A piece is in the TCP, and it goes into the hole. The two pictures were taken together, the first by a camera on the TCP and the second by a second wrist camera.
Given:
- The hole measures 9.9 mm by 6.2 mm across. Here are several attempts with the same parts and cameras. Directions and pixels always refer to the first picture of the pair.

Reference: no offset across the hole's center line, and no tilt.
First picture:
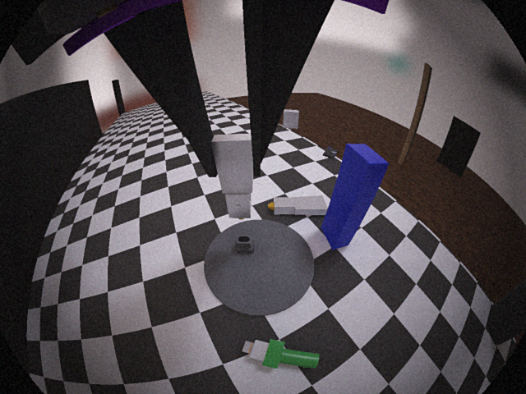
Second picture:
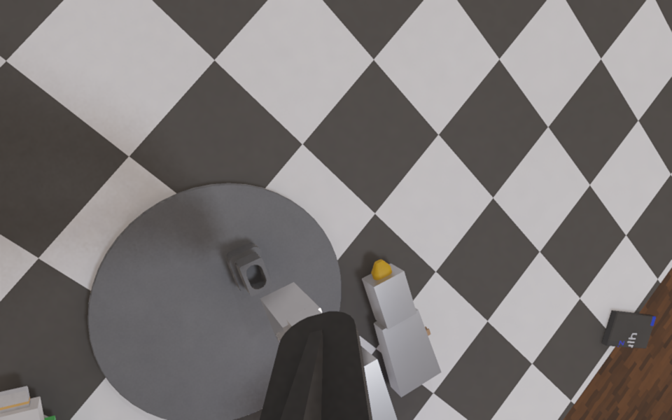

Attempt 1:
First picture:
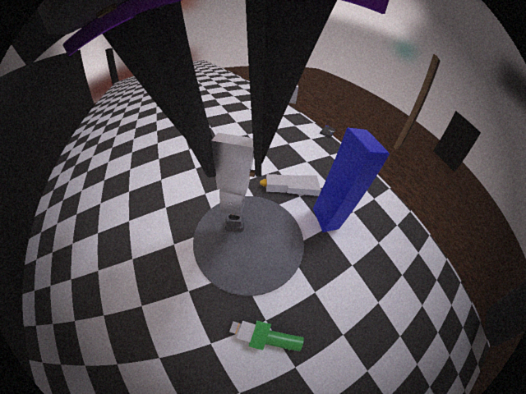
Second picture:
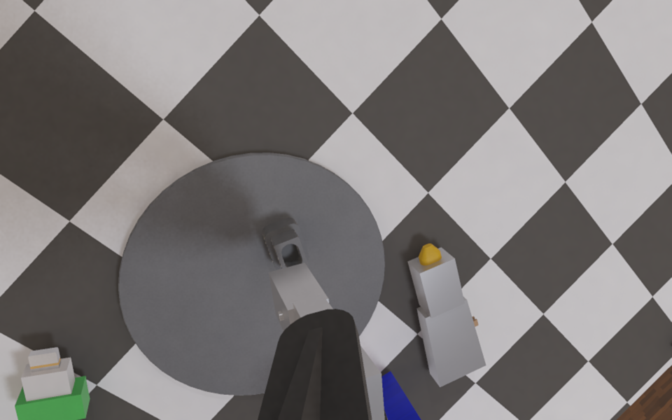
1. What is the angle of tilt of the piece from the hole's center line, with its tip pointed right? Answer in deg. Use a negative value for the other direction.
-4
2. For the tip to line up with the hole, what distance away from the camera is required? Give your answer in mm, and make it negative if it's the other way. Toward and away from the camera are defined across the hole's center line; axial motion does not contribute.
5.3
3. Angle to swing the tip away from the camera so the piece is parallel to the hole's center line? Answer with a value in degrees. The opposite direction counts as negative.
2
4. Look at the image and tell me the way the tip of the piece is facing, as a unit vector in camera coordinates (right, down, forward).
[-0.13, 0.67, 0.73]

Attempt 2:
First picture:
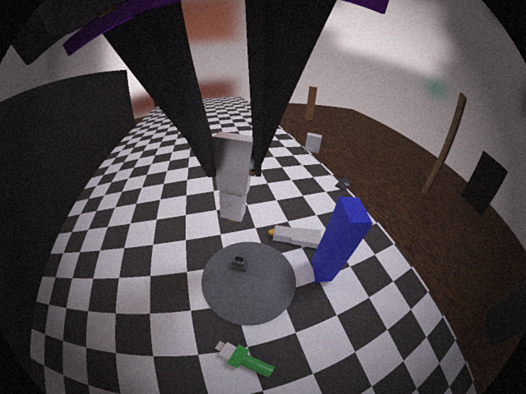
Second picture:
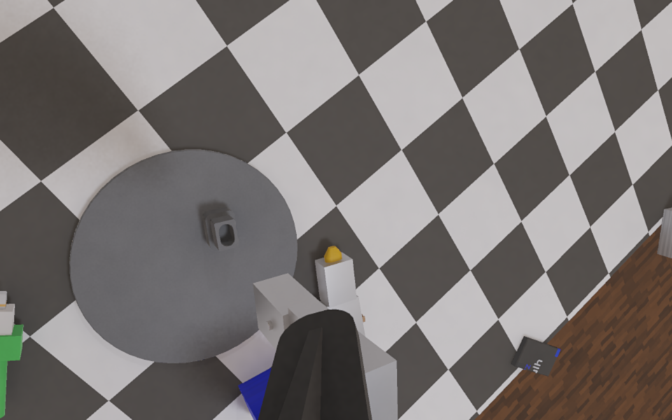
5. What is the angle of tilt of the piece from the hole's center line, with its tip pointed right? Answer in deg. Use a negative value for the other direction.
-4
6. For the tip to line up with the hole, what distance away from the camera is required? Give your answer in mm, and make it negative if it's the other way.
3.9
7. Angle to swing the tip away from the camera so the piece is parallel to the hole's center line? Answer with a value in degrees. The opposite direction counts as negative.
2
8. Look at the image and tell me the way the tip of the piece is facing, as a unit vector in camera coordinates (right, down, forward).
[-0.11, 0.79, 0.60]

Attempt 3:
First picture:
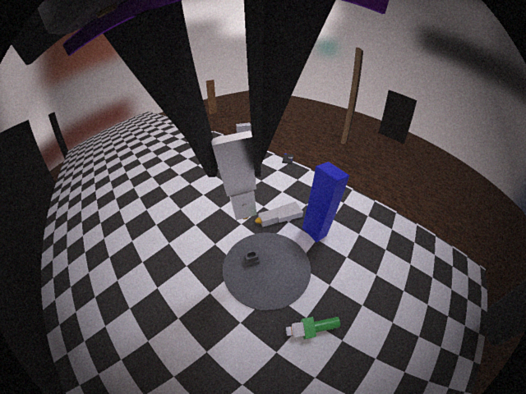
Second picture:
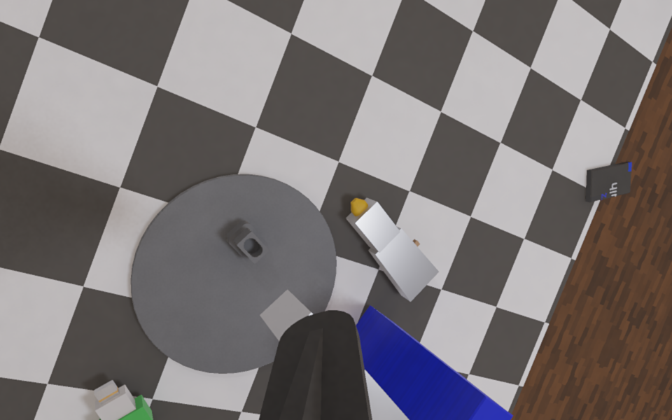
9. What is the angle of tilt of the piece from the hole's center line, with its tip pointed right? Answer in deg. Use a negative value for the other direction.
3
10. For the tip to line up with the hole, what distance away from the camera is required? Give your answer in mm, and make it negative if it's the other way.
8.6
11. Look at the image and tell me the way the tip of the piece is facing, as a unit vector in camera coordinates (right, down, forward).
[0.06, 0.75, 0.66]

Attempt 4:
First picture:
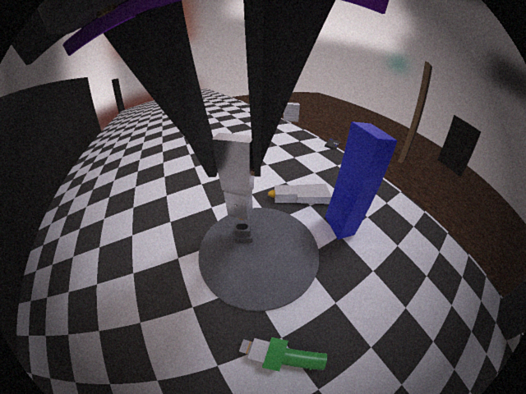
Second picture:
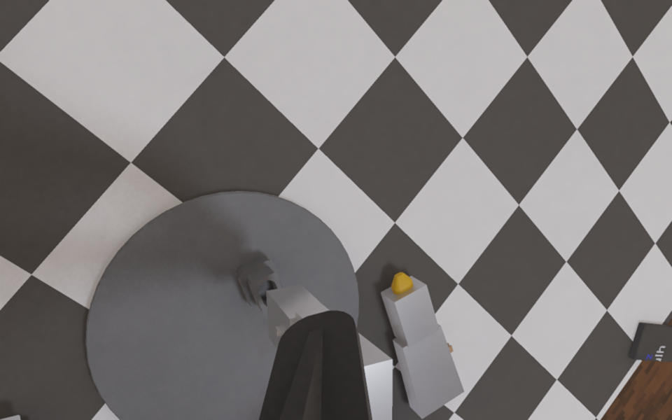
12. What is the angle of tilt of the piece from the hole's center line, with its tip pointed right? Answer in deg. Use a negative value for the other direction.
0
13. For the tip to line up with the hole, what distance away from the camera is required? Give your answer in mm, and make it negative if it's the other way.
-0.3
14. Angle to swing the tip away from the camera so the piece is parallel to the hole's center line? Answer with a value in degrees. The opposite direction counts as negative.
0
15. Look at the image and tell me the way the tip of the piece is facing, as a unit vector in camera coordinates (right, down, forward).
[0.00, 0.75, 0.66]

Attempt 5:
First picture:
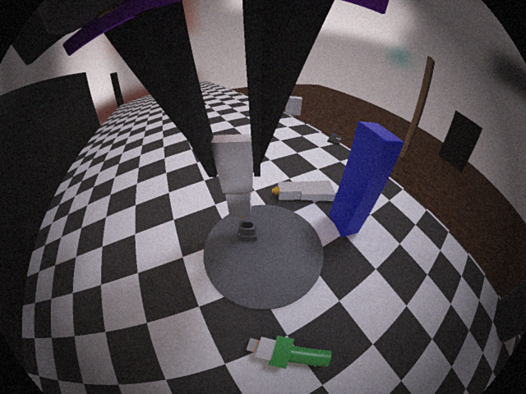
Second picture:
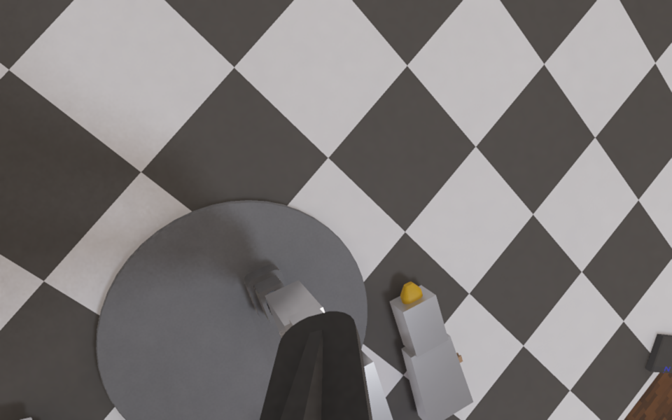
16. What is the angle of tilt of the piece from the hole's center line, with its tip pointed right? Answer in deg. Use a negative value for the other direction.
0
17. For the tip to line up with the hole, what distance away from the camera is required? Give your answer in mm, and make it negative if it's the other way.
-2.3
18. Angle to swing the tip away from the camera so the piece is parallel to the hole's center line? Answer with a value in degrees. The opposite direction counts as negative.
0
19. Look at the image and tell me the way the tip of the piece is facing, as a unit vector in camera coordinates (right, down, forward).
[0.00, 0.72, 0.69]
